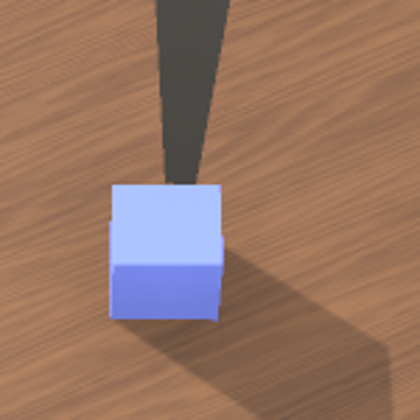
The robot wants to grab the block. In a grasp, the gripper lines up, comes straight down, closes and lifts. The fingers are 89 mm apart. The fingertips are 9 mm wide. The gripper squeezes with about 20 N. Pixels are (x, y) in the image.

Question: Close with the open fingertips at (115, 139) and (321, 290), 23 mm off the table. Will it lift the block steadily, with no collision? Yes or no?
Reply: No
